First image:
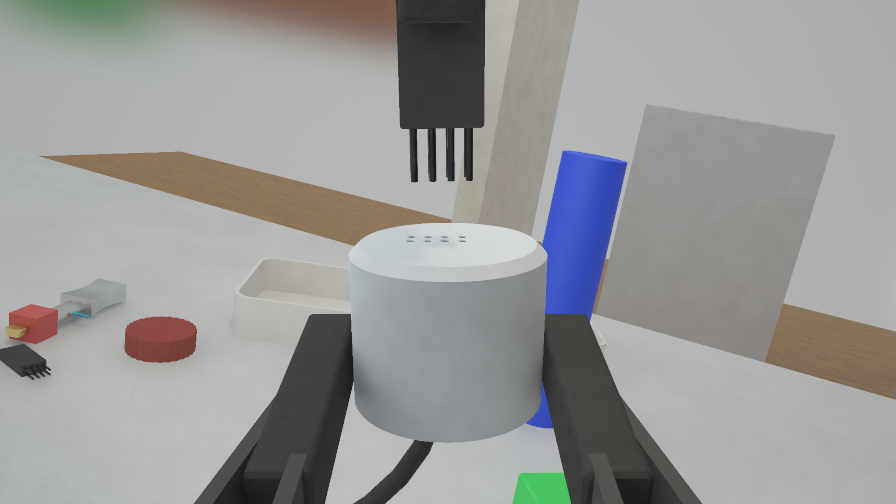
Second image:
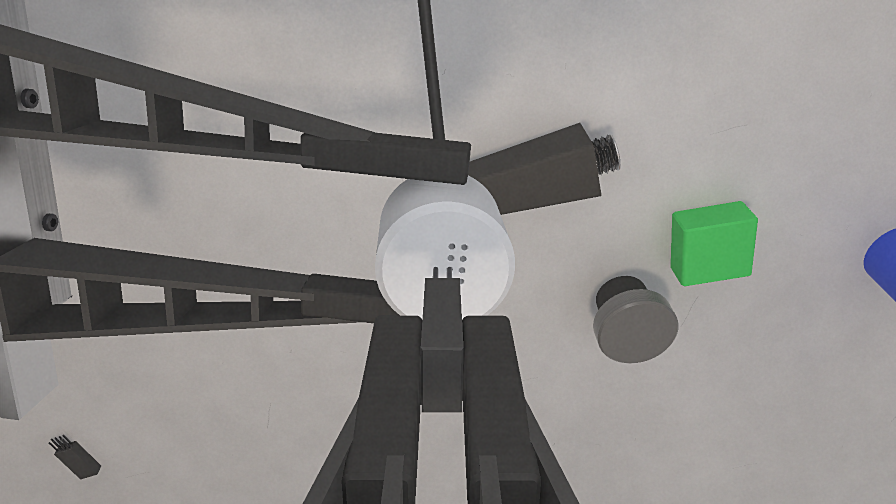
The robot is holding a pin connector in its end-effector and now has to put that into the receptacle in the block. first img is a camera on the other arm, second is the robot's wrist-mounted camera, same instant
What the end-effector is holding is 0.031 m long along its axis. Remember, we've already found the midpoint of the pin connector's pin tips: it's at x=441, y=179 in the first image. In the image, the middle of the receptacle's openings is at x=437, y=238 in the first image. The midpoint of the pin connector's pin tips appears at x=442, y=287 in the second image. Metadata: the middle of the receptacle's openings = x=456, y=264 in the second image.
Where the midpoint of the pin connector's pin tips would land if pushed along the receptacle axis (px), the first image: x=441, y=244
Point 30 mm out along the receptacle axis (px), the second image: x=469, y=342
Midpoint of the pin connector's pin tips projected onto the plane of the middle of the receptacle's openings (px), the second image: x=440, y=266
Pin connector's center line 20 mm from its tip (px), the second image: x=442, y=341

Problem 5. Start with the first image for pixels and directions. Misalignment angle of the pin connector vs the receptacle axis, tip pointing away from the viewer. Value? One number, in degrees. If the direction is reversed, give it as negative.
3
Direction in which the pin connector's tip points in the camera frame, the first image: [0.01, 0.95, 0.31]
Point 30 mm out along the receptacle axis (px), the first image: x=436, y=25

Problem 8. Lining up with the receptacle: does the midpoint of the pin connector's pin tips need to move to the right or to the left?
Left
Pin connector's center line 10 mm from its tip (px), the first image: x=440, y=106

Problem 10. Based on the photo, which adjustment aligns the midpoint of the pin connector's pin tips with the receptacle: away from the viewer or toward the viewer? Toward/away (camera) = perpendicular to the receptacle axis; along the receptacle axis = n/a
Away

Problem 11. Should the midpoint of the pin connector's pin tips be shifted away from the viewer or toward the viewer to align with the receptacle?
Away
